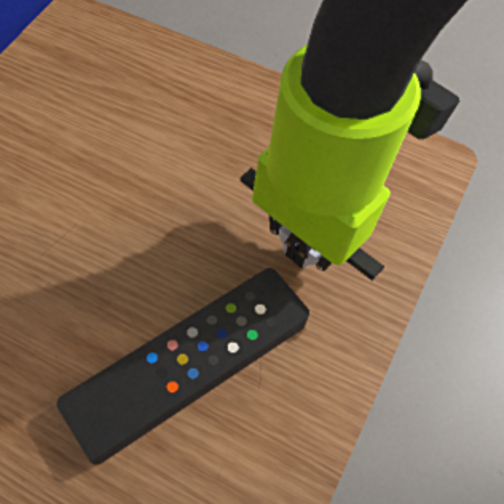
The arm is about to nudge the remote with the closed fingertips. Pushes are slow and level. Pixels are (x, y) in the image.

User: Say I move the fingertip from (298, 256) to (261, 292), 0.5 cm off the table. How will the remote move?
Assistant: It slides along with almost no turn.
